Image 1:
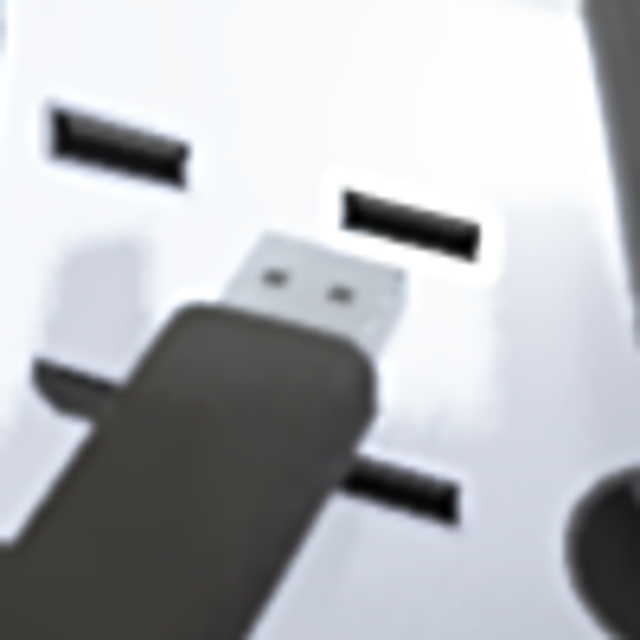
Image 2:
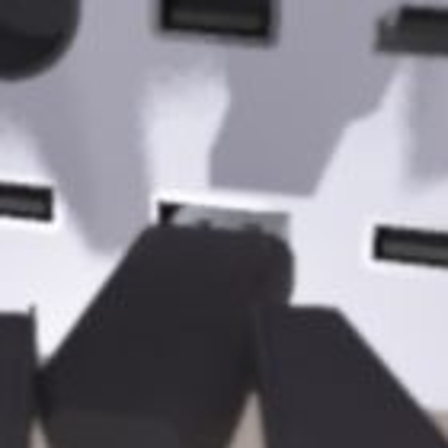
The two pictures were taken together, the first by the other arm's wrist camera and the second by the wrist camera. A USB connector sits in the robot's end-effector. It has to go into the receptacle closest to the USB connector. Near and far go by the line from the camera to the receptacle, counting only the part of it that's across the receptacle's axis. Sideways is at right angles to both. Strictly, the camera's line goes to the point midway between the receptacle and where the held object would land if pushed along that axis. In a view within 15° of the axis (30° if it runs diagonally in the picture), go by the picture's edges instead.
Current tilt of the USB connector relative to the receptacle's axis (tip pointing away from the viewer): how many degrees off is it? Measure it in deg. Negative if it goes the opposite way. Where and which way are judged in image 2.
+5
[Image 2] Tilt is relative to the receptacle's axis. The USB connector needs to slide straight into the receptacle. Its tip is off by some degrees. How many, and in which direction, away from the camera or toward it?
5 degrees, away from the camera.
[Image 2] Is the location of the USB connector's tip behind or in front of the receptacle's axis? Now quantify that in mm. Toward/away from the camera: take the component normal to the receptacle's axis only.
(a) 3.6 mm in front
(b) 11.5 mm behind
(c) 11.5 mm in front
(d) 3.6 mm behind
a
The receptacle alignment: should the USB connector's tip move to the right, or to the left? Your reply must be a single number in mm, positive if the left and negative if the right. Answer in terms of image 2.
+3.0
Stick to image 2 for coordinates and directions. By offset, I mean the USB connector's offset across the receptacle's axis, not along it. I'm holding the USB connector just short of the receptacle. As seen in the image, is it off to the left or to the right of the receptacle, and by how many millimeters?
To the right, 3.0 mm
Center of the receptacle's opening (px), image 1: (409, 225)
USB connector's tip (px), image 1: (336, 266)
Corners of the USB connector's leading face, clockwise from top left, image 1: (263, 224), (410, 261), (409, 308), (264, 271)
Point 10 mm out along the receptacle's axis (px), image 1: (364, 291)
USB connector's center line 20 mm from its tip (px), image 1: (232, 428)
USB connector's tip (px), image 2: (237, 226)
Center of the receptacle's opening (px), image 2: (208, 223)
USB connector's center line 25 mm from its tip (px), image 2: (187, 314)
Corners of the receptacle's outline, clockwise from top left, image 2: (156, 198), (262, 210), (260, 248), (156, 235)
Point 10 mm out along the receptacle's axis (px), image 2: (188, 261)
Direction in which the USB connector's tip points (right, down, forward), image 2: [0.26, -0.35, 0.90]
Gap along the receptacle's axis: 4.6 mm
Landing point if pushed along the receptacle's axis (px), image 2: (245, 209)
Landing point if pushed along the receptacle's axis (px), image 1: (357, 237)
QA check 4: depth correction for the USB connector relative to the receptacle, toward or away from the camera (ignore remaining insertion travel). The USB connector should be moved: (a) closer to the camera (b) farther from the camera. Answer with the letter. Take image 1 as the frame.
a
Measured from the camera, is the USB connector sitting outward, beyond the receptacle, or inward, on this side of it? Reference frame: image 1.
Outward
